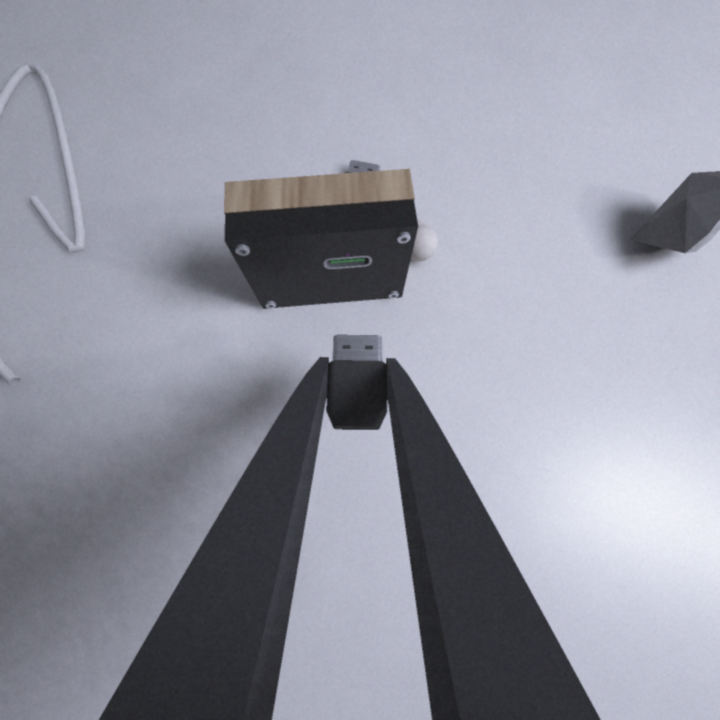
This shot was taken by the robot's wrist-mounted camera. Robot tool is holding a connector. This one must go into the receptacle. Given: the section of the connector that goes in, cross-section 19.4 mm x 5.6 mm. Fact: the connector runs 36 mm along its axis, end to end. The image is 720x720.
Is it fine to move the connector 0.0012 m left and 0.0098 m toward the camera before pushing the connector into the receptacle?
Not yet. That move goes the wrong way. Tilt the connector's tail end 6° right and 4° away from the camera, pivoting on its tip. Shift the connector 0.0012 m left and 0.0098 m away from the camera. Then push it straight in.
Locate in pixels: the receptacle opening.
(347, 262)
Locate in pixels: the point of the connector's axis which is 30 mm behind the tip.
(356, 411)
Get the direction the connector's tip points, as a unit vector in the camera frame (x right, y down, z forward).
[0.01, -0.93, 0.36]
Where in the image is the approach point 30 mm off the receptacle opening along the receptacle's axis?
(353, 322)
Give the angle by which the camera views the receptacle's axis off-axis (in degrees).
56°
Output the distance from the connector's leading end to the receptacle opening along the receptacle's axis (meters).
0.0413 m
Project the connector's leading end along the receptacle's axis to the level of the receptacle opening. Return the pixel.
(349, 249)
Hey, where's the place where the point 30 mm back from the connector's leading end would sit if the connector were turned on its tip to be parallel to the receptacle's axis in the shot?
(365, 412)
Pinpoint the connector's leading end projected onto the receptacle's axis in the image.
(355, 346)
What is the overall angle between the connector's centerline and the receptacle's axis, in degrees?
7°
